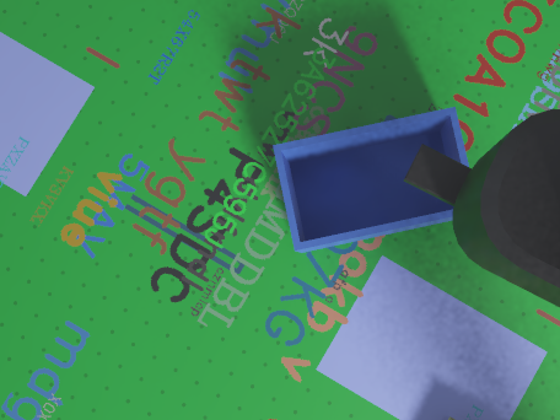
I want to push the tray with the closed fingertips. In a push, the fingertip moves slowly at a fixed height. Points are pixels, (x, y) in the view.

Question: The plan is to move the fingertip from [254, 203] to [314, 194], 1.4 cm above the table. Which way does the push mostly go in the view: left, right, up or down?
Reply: right

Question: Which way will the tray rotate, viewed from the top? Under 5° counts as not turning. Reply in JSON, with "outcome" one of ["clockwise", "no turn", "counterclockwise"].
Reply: {"outcome": "no turn"}
